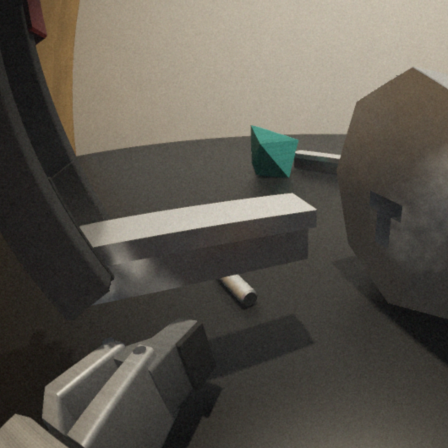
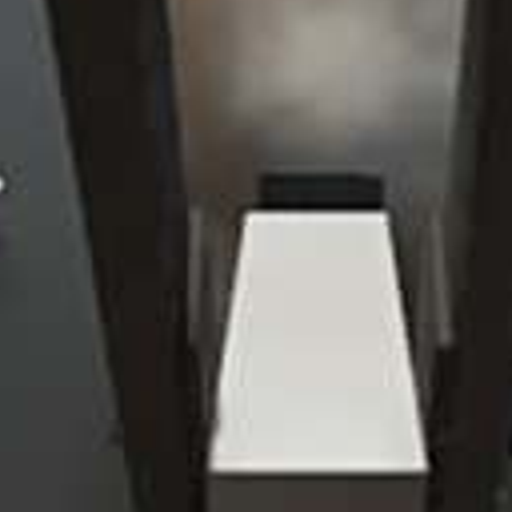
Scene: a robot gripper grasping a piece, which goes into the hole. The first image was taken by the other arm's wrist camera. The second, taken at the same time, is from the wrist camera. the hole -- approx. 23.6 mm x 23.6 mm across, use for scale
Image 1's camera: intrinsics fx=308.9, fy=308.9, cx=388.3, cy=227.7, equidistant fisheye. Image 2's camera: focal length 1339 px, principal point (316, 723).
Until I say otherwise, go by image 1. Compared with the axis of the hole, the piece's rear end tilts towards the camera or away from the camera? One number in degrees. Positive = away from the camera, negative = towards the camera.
-2

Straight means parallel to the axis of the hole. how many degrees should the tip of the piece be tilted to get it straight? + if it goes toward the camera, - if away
+2°
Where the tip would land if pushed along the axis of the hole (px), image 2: (320, 213)

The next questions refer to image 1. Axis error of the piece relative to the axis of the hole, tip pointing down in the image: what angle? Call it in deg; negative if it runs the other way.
1

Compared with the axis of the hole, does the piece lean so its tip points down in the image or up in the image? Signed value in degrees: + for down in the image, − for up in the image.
1
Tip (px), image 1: (303, 228)
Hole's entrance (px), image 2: (320, 238)
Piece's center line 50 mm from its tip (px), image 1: (174, 251)
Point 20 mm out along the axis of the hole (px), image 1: (345, 230)
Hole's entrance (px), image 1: (383, 222)
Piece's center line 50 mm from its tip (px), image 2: (316, 394)
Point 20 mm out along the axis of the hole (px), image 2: (318, 272)
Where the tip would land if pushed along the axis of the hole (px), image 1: (384, 212)
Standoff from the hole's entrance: 39.6 mm

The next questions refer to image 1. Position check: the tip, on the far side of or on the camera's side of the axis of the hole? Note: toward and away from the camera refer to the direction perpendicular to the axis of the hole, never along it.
Camera's side
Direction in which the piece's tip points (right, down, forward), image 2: [0.00, -0.57, 0.82]
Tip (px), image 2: (316, 283)

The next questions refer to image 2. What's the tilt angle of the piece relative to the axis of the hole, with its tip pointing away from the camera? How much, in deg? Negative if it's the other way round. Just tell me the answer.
2

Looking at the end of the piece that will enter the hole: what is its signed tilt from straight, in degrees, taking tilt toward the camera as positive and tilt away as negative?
-2°

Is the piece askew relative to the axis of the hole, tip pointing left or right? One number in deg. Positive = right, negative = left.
-1
